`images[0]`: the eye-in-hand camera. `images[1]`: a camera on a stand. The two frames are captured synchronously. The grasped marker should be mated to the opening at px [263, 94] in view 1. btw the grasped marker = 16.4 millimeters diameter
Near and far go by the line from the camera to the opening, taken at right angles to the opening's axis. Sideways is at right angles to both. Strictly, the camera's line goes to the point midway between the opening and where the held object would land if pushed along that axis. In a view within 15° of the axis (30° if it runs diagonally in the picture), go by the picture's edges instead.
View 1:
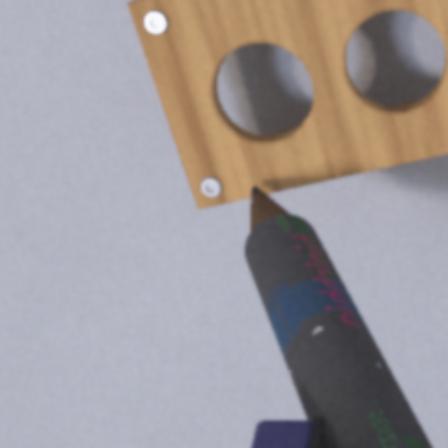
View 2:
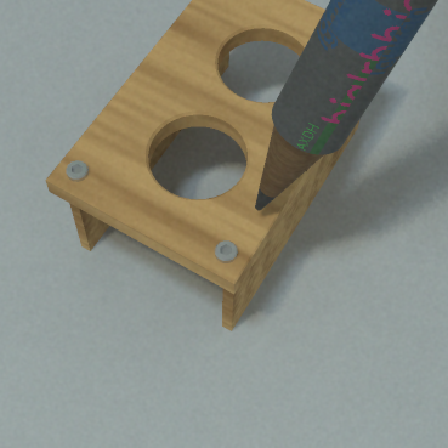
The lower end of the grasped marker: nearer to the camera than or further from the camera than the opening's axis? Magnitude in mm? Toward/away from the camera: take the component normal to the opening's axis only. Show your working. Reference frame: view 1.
View 1: leading end at (254, 188), opening at (263, 94)
View 2: leading end at (258, 207), opening at (198, 154)
Let g be the gap along the axis, d the offset away from view 1's camera, and s the offset to the right in view 1
s ≈ 7.9 mm
In view 1 it looks 21.0 mm out along the axis: 0.27 g + 0.96 d - 0.06 s = 21.0
In view 2 it looks -12.5 mm out along the axis: 0.53 g - 0.82 d + 0.24 s = -12.5
Solving: g = 5.2 mm, d = 20.9 mm
=> Further, 20.9 mm

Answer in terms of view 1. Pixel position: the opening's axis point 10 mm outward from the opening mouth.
(257, 104)

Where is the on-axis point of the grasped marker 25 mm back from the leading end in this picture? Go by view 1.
(276, 236)

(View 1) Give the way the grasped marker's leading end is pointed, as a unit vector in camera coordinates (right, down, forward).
[-0.32, -0.49, 0.81]

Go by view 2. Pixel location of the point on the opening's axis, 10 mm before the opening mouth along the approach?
(197, 131)

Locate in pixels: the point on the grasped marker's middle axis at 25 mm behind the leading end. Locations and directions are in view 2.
(299, 138)

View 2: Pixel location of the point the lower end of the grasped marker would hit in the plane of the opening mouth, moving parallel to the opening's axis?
(257, 218)

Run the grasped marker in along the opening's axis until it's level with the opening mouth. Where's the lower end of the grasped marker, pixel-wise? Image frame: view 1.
(257, 182)

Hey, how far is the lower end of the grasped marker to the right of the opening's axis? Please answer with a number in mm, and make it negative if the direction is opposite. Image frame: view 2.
14.6

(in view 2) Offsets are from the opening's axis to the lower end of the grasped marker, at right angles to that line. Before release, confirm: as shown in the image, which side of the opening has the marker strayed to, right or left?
Right
